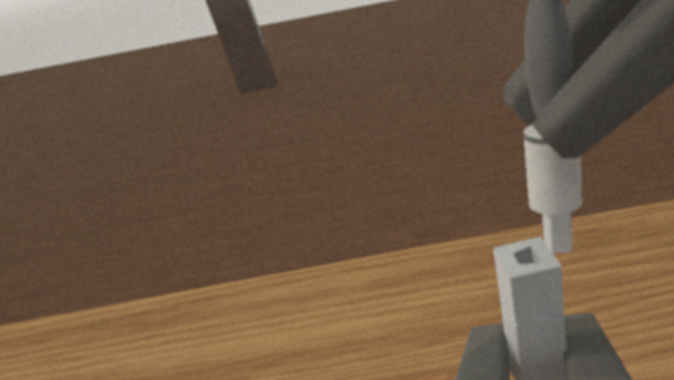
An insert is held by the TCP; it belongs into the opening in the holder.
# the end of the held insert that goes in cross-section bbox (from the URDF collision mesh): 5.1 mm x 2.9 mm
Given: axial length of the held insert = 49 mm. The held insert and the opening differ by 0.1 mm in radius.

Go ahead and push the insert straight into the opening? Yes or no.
No. Swing the insert's tail end 3.1 degrees toward the viewer, pivoting on its tip. Move the insert 5 mm to the left and 1 mm toward the viewer. Then guide it straight in.

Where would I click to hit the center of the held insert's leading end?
[557, 247]

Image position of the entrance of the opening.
[525, 256]

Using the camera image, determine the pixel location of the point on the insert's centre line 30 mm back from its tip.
[545, 9]

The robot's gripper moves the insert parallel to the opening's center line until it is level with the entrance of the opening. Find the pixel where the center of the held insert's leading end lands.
[557, 249]
